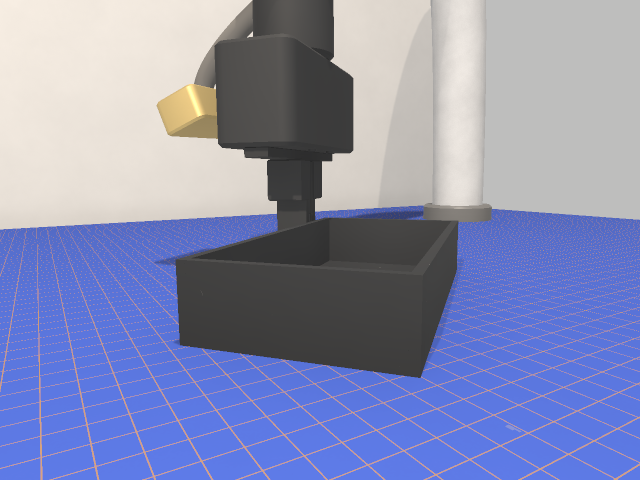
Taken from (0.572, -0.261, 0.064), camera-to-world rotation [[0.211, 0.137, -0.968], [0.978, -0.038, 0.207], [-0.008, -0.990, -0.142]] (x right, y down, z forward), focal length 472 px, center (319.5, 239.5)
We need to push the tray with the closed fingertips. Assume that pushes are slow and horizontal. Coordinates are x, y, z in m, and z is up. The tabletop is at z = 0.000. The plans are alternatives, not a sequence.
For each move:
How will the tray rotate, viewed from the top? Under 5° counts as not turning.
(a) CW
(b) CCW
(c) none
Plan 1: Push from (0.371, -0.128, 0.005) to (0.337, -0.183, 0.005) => b
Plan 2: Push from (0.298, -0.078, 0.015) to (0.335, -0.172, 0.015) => b
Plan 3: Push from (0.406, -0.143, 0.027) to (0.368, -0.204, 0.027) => a
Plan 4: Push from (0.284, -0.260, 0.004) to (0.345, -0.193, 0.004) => c
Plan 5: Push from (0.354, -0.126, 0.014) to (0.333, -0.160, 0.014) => b
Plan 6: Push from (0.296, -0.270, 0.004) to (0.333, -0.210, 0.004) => c
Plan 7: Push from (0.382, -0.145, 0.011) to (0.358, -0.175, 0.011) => c
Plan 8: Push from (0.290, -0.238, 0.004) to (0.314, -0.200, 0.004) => a
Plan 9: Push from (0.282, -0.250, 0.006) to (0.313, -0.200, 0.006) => a
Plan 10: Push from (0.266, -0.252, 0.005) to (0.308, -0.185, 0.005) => a
